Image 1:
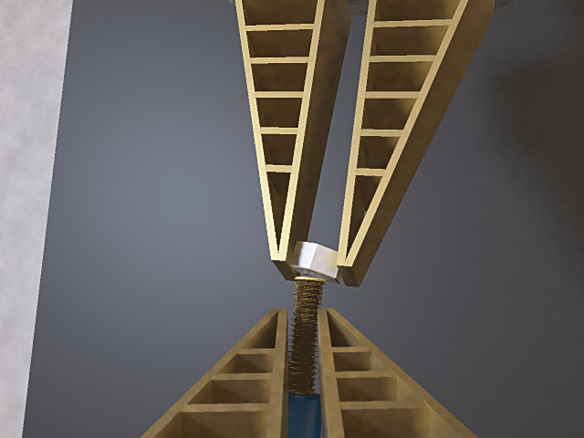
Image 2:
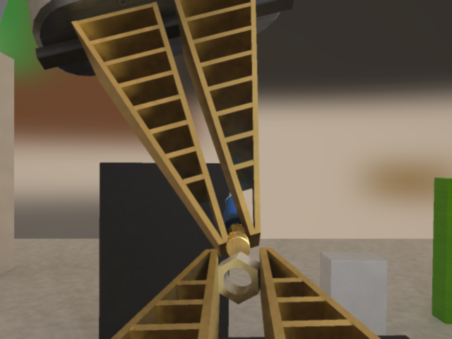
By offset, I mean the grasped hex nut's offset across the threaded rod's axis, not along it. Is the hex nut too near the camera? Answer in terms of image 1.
No
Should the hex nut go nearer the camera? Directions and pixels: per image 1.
Yes
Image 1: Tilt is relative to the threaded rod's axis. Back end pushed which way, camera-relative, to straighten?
Toward the camera.
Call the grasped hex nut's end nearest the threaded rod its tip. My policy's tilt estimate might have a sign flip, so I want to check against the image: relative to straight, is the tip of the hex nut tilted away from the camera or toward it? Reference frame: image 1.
The tip is tilted toward the camera.
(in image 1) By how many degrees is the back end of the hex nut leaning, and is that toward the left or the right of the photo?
13°, toward the right.
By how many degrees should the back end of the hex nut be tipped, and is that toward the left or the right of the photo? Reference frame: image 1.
13°, toward the left.
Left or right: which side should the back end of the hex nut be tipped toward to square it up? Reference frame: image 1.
Left
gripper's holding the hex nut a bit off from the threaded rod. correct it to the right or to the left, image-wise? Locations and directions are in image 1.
to the left
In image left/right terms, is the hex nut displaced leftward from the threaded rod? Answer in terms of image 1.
No
